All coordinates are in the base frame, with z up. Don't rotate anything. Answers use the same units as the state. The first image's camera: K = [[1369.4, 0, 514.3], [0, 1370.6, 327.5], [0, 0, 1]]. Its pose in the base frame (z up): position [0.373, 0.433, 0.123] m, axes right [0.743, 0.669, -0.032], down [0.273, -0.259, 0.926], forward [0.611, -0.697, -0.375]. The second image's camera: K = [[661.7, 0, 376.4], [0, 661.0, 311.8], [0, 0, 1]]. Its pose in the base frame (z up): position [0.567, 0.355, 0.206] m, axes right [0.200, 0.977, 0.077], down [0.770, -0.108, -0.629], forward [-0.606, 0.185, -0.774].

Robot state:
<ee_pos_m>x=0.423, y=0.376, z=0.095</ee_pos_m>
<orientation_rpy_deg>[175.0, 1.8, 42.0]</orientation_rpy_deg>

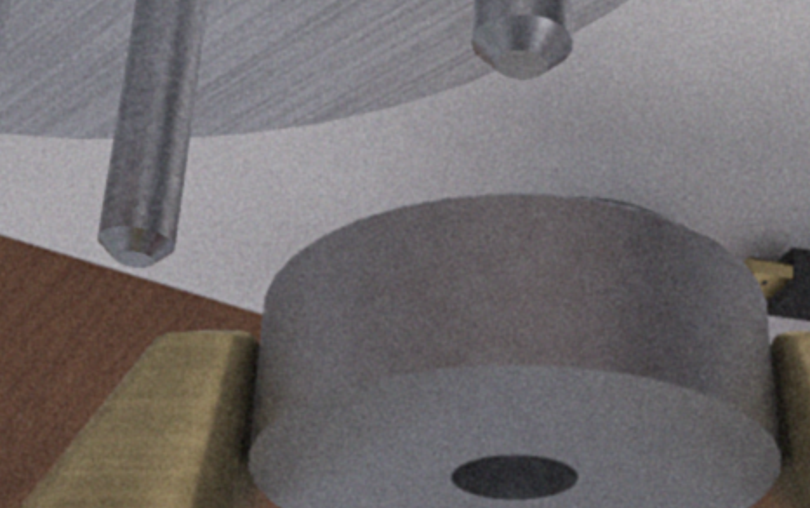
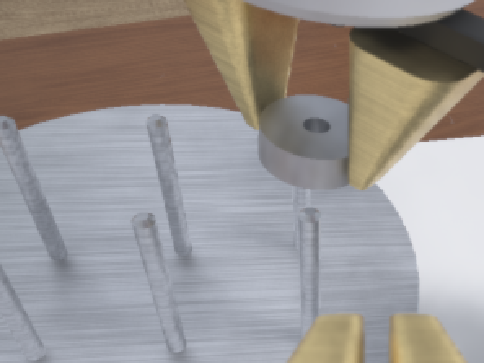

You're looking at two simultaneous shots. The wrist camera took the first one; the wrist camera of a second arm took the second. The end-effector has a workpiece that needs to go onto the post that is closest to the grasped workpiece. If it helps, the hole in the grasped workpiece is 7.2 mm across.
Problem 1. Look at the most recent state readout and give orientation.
[175.0, 1.8, 42.0]
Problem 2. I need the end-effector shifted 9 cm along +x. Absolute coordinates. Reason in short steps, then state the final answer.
Now at x=0.423, y=0.376, z=0.095
Move by x=0.090, y=0.000, z=0.000
x: 0.423 + 0.090 = 0.513
y: 0.376 + 0.000 = 0.376
z: 0.095 + 0.000 = 0.095
Answer: x=0.513, y=0.376, z=0.095
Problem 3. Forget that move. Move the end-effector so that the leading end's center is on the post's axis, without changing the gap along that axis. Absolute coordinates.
x=0.424, y=0.375, z=0.095
